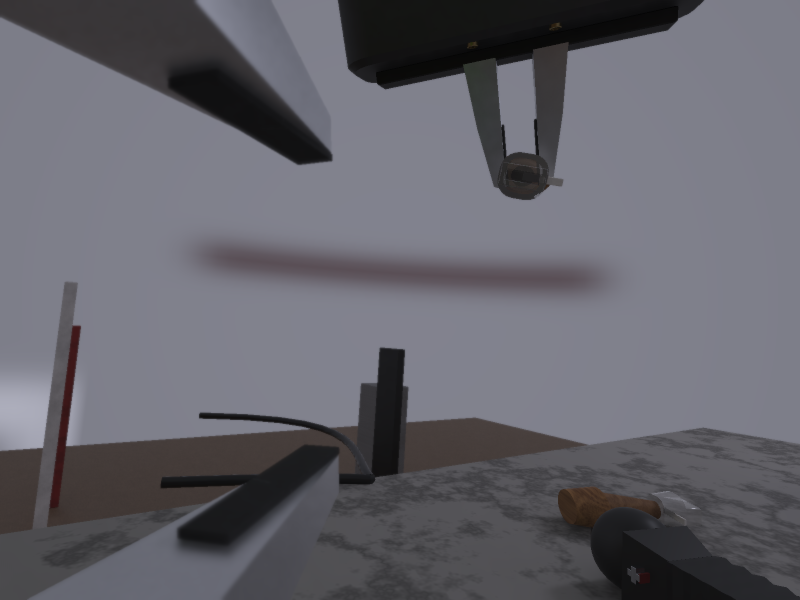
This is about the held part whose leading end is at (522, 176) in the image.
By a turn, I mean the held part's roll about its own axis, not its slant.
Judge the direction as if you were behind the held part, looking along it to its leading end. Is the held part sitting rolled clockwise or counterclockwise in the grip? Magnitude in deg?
counterclockwise, 17°
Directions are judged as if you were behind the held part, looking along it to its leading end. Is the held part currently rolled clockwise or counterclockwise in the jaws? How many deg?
counterclockwise, 17°
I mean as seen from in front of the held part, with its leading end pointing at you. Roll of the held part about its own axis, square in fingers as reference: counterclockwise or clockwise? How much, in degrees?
clockwise, 17°
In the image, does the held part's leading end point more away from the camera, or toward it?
toward
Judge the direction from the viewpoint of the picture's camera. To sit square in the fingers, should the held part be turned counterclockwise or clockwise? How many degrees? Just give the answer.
counterclockwise, 17°
